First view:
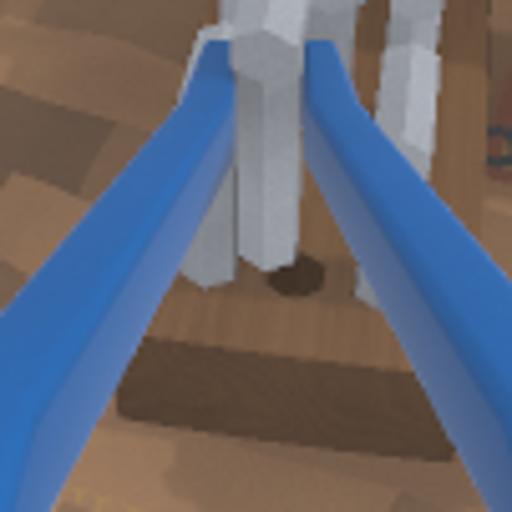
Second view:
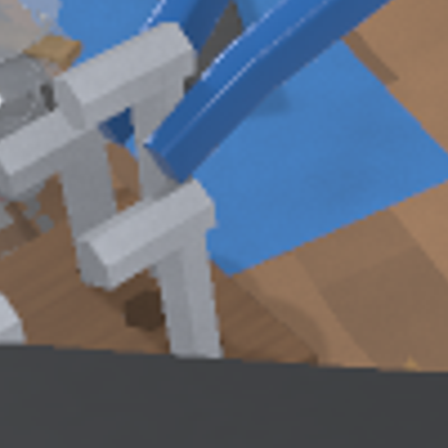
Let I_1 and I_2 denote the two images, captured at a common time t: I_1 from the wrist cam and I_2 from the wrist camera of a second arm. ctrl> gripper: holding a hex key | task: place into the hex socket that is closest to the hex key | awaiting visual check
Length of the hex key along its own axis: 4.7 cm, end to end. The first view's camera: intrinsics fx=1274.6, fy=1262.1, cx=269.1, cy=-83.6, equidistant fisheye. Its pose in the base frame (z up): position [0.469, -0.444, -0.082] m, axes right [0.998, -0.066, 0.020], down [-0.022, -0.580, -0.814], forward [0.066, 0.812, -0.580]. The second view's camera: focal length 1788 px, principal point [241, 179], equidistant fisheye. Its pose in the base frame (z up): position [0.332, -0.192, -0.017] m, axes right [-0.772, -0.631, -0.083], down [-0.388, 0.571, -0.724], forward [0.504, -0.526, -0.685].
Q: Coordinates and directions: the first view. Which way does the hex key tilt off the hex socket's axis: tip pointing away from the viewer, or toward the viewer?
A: Away
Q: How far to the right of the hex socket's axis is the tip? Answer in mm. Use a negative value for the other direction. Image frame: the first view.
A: -4.0
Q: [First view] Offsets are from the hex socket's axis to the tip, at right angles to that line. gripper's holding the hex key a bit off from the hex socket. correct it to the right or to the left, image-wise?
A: to the right
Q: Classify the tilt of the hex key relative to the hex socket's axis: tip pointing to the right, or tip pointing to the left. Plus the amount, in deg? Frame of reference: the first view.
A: Right, 1°
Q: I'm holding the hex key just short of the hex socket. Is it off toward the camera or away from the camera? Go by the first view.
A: It's off toward the camera.
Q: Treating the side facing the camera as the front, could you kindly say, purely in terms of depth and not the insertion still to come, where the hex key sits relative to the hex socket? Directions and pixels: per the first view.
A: In front of it
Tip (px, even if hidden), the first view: [269, 248]
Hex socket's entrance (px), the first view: [295, 275]
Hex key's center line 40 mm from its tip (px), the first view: [269, 47]
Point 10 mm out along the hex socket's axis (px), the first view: [298, 233]
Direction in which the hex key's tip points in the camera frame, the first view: [0.00, 0.79, 0.61]
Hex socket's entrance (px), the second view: [149, 310]
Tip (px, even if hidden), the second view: [174, 266]
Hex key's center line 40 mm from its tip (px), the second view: [154, 74]
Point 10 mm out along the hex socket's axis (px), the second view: [141, 268]
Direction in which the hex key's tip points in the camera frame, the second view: [0.05, 0.73, 0.68]
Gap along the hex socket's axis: 10.5 mm
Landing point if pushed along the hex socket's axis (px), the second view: [181, 309]
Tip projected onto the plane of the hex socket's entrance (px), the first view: [268, 292]
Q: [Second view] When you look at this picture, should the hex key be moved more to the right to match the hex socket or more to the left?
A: left
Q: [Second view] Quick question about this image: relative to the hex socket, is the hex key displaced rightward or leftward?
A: It's displaced rightward.
